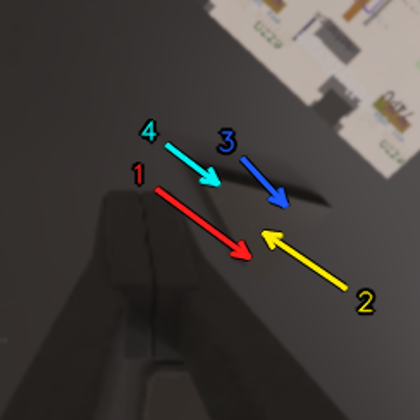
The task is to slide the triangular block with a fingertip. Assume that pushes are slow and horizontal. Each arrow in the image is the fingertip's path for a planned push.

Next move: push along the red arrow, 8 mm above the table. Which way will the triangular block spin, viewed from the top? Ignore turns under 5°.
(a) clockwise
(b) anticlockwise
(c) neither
b
